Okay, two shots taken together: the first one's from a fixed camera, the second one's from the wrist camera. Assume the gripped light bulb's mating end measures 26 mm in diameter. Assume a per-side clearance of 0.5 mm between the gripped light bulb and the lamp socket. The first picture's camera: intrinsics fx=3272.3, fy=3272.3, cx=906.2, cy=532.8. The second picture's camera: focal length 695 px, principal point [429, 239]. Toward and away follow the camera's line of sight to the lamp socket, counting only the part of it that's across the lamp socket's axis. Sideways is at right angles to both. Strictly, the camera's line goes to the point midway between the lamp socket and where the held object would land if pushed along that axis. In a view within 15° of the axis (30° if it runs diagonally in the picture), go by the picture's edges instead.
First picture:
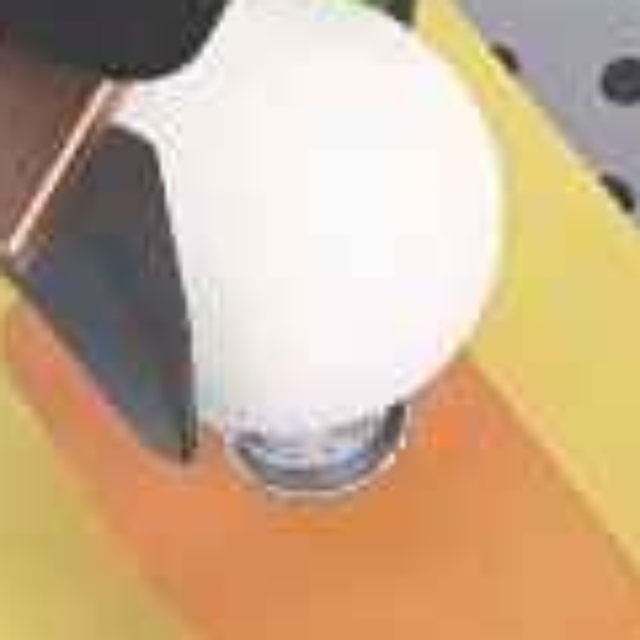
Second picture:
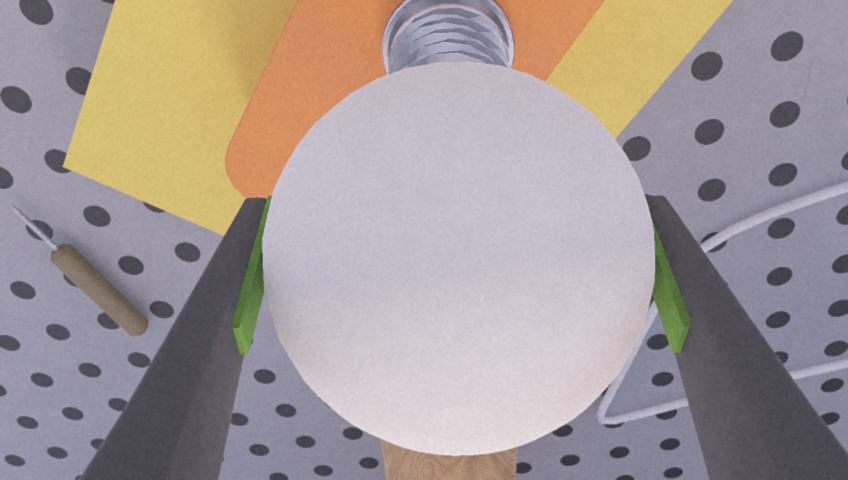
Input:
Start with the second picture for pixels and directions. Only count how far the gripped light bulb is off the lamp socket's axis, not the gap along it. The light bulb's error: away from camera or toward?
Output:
Toward the camera.
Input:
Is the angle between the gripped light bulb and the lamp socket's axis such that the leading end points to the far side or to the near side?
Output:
Near side
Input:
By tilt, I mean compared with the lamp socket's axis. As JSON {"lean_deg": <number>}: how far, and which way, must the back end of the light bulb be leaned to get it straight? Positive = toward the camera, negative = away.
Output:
{"lean_deg": 7}
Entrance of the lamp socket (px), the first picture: [315, 405]
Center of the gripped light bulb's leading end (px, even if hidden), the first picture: [303, 390]
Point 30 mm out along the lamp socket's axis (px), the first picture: [279, 312]
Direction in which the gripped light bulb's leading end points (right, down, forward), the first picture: [-0.12, 0.35, 0.93]
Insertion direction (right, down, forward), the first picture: [0.00, 0.39, 0.92]
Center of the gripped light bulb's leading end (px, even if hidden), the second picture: [448, 56]
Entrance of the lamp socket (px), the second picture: [448, 54]
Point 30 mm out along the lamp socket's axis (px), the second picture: [451, 117]
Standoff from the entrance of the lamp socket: 0.42 cm
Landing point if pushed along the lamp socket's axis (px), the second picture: [448, 49]
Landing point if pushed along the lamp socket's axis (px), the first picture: [308, 402]
